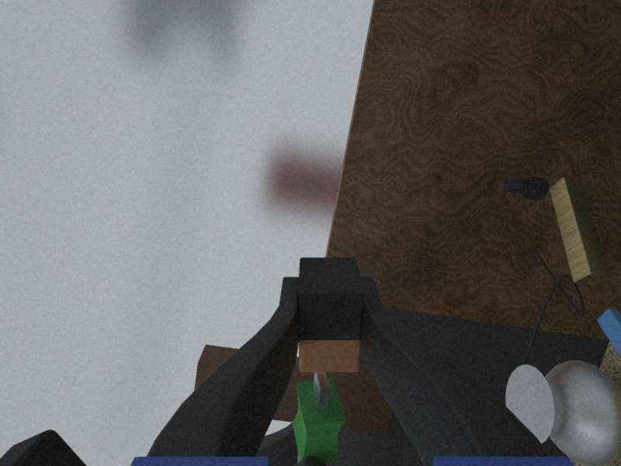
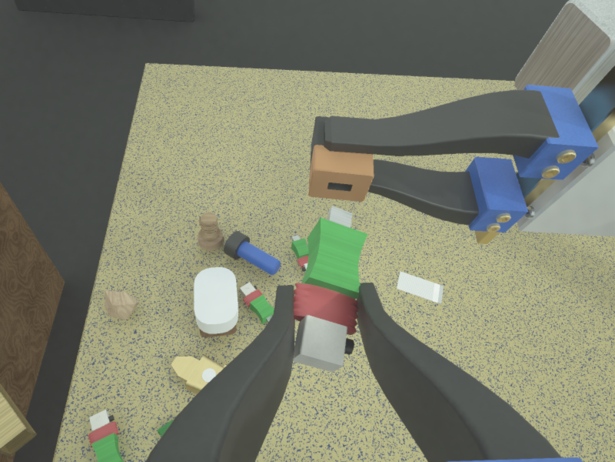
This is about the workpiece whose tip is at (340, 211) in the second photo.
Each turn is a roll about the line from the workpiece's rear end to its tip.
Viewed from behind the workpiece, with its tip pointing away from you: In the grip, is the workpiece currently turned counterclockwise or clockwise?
clockwise

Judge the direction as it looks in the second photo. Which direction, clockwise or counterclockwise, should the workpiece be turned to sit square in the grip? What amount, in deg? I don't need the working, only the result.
counterclockwise, 20°

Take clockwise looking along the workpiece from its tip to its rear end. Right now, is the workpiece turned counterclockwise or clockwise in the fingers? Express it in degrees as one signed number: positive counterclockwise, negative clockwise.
20
